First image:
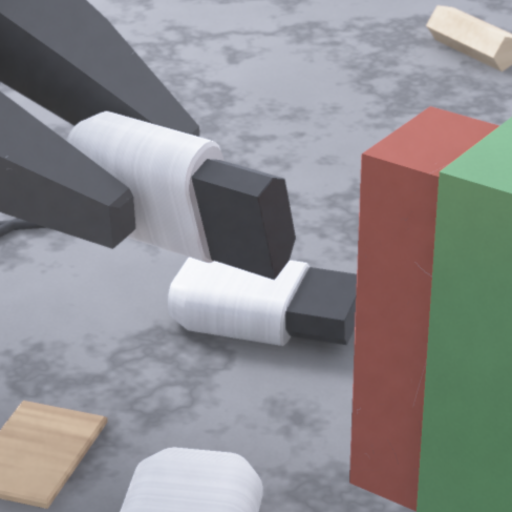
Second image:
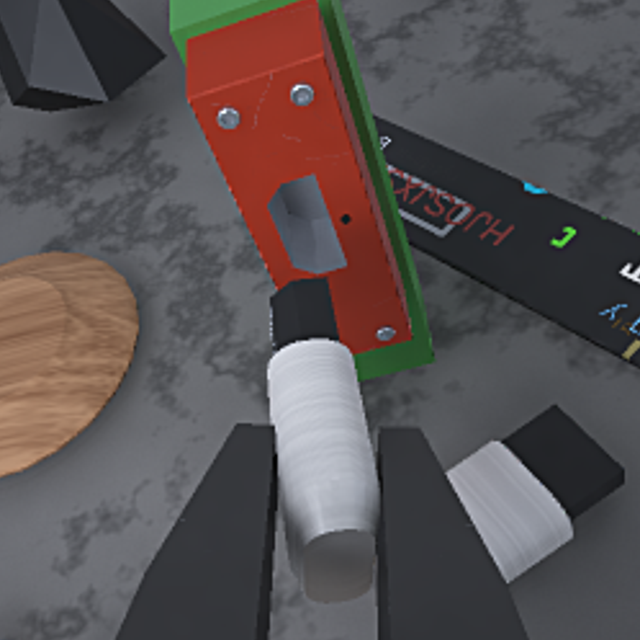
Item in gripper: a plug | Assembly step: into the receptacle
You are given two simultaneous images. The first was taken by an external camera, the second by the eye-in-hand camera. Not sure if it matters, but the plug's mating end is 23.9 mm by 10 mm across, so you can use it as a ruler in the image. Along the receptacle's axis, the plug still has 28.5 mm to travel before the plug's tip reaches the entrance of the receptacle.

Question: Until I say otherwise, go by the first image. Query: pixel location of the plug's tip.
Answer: (279, 224)
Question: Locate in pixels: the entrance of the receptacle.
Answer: (391, 286)
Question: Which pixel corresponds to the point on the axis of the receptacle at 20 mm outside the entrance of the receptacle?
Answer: (307, 256)
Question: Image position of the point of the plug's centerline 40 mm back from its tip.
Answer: (122, 176)
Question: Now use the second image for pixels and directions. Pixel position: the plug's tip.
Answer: (298, 328)
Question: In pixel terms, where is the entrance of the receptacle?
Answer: (306, 230)
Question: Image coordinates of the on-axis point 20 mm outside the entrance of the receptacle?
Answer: (313, 303)
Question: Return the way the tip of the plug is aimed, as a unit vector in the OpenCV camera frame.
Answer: [-0.13, -0.83, 0.54]
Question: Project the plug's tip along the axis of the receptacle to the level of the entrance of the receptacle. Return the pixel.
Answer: (288, 219)
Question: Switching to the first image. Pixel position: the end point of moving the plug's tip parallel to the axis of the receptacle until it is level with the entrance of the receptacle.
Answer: (398, 264)
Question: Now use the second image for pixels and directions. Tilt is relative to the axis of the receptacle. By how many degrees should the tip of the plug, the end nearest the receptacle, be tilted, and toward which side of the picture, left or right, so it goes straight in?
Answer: 3° to the right
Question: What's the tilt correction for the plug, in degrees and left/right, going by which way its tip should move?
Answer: 3° right
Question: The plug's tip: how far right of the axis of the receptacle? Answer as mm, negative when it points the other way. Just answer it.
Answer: -3.2
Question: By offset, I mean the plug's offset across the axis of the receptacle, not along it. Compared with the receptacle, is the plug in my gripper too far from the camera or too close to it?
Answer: It's too close to the camera.
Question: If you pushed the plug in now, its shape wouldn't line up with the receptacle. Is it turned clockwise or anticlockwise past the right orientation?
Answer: It's turned clockwise past it.
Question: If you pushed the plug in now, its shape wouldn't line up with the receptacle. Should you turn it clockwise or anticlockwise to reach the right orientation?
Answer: Turn it anticlockwise.
